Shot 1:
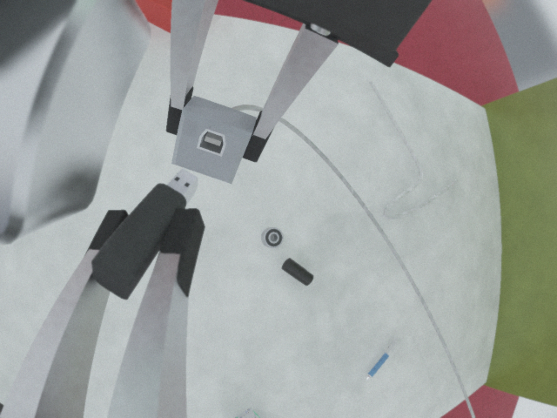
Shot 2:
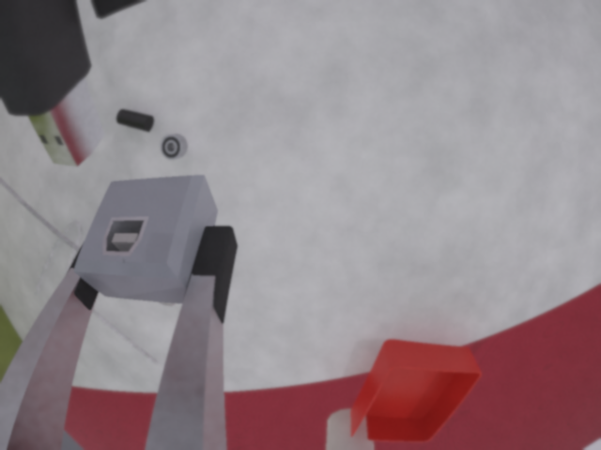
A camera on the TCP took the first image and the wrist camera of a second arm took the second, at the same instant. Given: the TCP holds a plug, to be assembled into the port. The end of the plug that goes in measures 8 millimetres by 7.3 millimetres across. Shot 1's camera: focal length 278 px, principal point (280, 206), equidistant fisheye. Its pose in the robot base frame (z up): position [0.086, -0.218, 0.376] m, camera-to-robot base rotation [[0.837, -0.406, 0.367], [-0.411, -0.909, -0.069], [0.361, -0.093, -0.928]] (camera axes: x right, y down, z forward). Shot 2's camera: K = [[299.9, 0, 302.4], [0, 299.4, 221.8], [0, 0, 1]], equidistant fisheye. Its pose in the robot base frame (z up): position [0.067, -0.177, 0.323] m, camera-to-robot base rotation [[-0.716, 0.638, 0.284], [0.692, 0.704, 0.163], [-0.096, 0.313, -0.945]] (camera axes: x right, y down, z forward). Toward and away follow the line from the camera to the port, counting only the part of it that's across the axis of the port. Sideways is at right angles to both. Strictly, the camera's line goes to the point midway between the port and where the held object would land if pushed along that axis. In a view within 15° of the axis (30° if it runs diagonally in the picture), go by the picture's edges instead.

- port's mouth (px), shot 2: (122, 235)

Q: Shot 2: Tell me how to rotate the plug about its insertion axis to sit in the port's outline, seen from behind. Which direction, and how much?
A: Counterclockwise, 6 degrees
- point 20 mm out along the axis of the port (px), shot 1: (197, 174)

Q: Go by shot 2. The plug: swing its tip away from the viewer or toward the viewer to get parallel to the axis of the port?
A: toward
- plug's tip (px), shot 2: (76, 149)
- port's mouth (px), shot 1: (212, 142)

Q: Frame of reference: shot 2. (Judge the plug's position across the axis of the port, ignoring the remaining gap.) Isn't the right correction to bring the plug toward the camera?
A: No
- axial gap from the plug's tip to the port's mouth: 2.30 cm
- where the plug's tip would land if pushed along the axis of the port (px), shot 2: (133, 231)
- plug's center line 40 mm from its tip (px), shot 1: (114, 274)
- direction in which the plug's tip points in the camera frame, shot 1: [0.19, -0.59, 0.78]
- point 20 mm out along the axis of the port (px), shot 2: (72, 169)
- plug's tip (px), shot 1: (187, 180)
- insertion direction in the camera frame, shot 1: [0.05, -0.70, 0.72]
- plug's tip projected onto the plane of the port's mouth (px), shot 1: (205, 142)

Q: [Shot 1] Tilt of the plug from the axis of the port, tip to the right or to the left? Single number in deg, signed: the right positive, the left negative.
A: 11

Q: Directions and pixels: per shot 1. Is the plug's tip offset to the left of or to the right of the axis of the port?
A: left
